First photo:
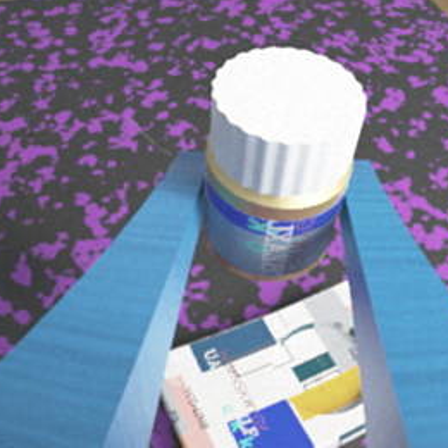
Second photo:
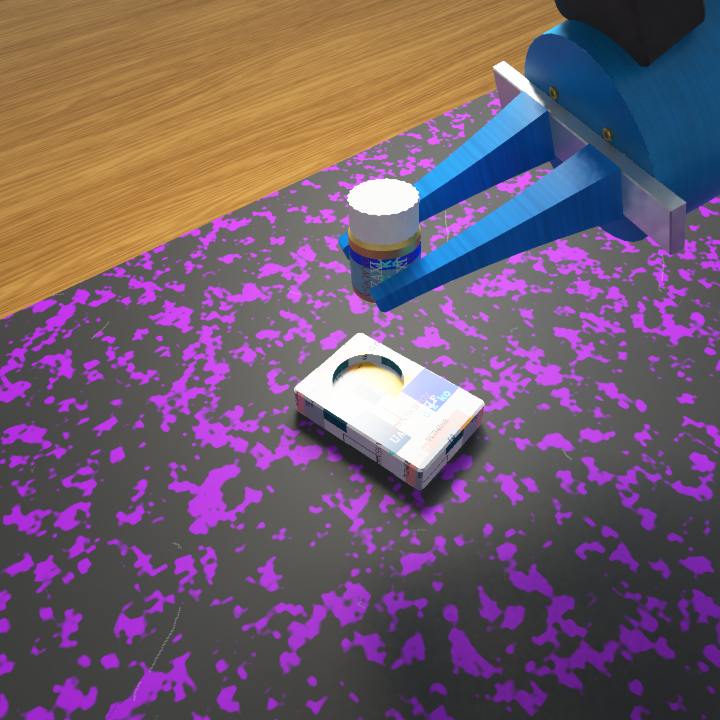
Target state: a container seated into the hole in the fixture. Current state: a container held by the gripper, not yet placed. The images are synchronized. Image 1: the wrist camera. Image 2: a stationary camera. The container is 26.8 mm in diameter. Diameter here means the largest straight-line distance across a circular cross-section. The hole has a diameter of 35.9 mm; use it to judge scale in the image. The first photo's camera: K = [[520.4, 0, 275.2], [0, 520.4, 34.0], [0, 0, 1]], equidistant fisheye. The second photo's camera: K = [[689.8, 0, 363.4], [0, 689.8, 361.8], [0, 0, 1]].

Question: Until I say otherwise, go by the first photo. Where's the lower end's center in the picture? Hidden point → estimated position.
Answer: [266, 234]

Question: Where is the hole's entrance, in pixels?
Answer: [326, 366]

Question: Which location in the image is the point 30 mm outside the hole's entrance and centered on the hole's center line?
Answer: [338, 329]

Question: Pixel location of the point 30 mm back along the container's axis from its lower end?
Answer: [282, 134]

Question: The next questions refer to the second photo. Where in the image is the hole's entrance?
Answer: [368, 380]

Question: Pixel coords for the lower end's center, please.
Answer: [386, 287]

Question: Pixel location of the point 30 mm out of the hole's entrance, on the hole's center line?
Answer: [367, 336]

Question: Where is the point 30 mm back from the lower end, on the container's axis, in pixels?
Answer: [383, 220]

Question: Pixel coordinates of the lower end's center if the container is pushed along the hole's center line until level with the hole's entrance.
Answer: [385, 411]

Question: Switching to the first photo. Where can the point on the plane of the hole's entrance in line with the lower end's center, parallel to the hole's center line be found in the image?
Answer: [260, 364]

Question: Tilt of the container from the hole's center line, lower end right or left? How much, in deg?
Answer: Left, 4 deg

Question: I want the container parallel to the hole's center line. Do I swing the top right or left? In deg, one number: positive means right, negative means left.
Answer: -4
